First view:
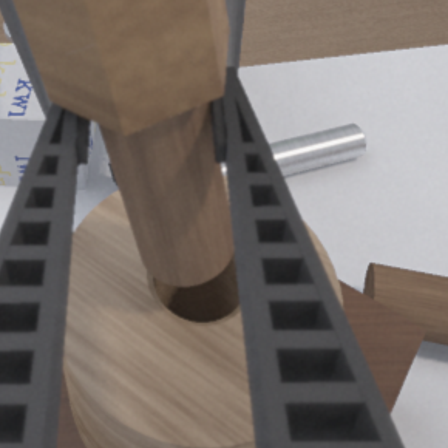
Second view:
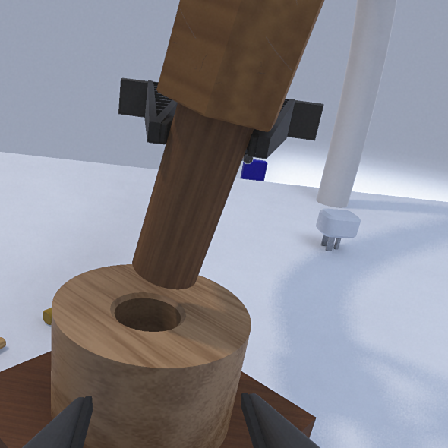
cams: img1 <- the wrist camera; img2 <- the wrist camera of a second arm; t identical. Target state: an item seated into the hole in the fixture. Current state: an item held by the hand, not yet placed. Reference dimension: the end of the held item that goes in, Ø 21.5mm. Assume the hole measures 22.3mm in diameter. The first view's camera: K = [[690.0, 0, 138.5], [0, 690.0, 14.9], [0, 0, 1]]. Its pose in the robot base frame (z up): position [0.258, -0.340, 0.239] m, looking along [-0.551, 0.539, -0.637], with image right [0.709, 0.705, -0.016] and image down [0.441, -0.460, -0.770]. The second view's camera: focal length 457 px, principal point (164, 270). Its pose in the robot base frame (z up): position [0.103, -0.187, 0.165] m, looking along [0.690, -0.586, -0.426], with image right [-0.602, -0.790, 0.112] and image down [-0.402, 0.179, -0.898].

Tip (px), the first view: (186, 242)
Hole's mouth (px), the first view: (199, 273)
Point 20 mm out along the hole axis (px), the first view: (203, 225)
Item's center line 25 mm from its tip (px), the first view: (167, 166)
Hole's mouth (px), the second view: (148, 310)
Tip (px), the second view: (164, 269)
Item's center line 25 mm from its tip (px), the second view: (188, 199)
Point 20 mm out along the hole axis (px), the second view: (154, 255)
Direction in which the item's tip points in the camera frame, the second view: [-0.27, 0.83, 0.49]
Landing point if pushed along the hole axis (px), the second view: (159, 310)
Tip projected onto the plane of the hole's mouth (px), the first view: (184, 278)
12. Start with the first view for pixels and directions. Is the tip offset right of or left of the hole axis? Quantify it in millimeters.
Left, 3.5 mm
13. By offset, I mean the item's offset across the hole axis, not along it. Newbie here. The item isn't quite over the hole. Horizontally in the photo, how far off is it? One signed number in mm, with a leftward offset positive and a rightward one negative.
+3.5 mm
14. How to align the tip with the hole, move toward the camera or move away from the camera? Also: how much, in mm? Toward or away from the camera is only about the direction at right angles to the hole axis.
Away, 1.7 mm
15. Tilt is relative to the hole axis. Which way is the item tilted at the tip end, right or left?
Right
